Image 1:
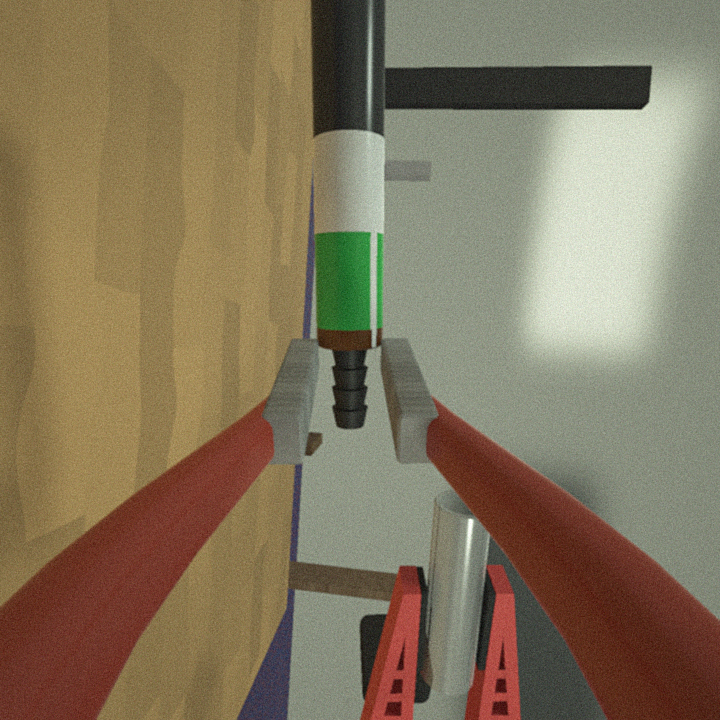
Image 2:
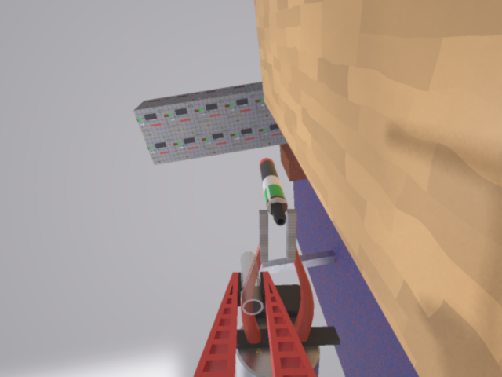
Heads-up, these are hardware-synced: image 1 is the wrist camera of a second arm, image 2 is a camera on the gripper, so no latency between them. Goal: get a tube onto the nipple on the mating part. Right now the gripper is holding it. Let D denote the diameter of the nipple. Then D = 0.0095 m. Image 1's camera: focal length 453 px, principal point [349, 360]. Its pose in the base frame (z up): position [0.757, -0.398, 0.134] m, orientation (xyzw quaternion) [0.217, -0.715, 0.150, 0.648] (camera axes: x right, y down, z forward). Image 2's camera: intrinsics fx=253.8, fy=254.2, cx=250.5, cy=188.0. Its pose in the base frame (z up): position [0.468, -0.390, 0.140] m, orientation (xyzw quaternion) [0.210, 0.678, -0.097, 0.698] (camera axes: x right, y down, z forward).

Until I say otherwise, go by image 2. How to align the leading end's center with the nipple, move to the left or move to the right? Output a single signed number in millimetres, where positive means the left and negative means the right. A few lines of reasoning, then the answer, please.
Leading end at [248, 258], nipple at [280, 221]
Gap along the axis ≈ 9.3 mm
Pushed straight on, it lands at [247, 250]
Its miss has a component of 36.1 px to the left
Scale that way ≈ 1.35 px/mm
Offset = 36.1 / 1.35 = 26.7 mm
Answer: -26.7

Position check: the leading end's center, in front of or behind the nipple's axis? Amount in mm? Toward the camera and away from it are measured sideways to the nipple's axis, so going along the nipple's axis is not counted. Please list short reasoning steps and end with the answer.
Image 2: leading end at [248, 258], nipple at [280, 221]
Image 1: leading end at [463, 502], nipple at [350, 424]
Let g be the gap along the axis, d the offset away from image 2's camera, and s the offset to the right in image 2
s ≈ -26.8 mm
In image 2 it looks 20.3 mm out along the axis: 0.54 g + 0.84 d + 0.11 s = 20.3
In image 1 it looks 16.7 mm out along the axis: 0.95 g + 0.32 d - 0.03 s = 16.7
Solving: g = 9.5 mm, d = 21.6 mm
Answer: 21.6 mm behind

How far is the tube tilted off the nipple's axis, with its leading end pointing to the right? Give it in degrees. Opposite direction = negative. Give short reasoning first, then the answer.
Leading end at [248, 258]
30 mm back along its center line: [251, 289]
If it were straight, that would be at [248, 290]
The difference has a component of 2.3 px to the right
At about 1.61 px/mm, that's 2.3 / 1.61 = 1.4 mm
Its rear end leans asin(1.4 / 30) = 3° that way, so its leading end points to the left
Answer: -3
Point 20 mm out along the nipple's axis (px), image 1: [350, 495]
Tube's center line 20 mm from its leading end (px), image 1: [455, 584]
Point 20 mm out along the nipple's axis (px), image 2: [284, 237]
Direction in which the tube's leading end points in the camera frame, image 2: [-0.07, -0.40, 0.92]
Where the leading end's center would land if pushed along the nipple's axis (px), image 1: [465, 462]
